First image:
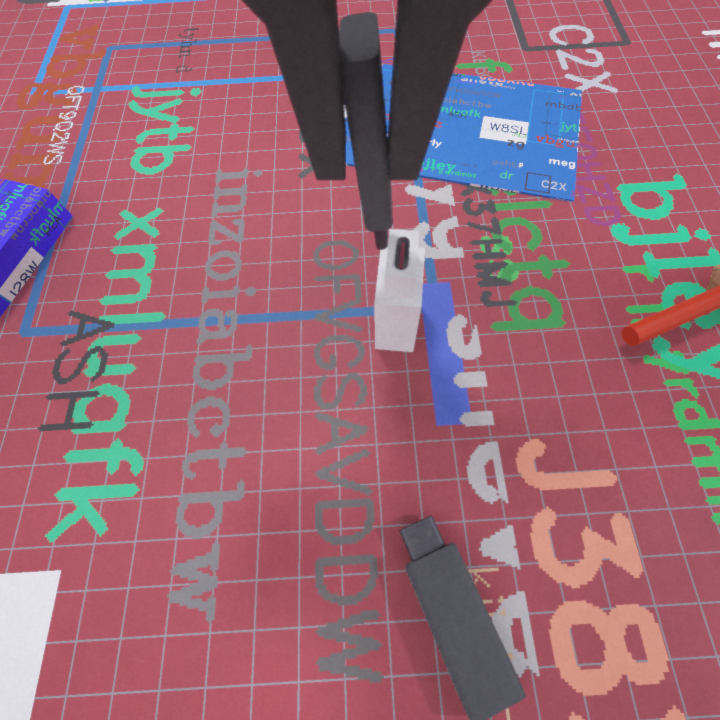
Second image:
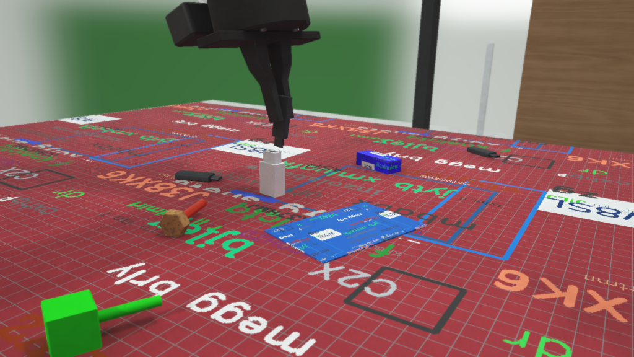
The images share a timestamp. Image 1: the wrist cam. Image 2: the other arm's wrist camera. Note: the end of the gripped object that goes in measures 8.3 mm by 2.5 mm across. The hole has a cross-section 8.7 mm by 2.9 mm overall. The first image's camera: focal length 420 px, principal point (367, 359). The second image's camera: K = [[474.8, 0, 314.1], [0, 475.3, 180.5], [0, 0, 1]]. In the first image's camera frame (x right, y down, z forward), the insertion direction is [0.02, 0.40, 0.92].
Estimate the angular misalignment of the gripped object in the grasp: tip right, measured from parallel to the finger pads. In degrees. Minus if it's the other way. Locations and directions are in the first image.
7
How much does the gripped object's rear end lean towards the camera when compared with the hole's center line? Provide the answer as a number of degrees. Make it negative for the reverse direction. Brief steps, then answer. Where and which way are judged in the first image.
If it were straight, the gripped object would be seen about 40° from end-on
It's seen about 44° from end-on
Its rear end leans 44 - 40 = 4° farther from the camera, so its tip points closer to the camera
So: -4
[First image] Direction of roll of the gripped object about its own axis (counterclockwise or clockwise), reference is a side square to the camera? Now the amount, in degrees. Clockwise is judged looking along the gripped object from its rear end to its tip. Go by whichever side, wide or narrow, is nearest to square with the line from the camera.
Clockwise, 4 degrees
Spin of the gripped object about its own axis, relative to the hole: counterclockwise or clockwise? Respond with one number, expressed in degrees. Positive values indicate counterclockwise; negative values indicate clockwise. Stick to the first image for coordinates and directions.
6
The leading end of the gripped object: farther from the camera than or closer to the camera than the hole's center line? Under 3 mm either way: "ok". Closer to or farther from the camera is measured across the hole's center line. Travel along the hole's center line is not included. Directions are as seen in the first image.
ok
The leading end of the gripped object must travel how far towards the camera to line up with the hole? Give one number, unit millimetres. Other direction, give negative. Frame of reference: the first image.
1.9
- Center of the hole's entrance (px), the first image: (402, 252)
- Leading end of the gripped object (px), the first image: (381, 235)
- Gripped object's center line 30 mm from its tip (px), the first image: (364, 86)
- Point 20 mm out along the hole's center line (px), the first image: (408, 178)
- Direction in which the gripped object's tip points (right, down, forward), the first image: [0.12, 0.46, 0.88]
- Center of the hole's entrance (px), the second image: (272, 151)
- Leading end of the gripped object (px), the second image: (278, 146)
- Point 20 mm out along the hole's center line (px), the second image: (272, 123)
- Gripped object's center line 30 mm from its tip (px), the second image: (283, 105)
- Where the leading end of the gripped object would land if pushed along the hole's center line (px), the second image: (278, 150)
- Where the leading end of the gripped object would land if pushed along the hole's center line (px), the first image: (381, 245)
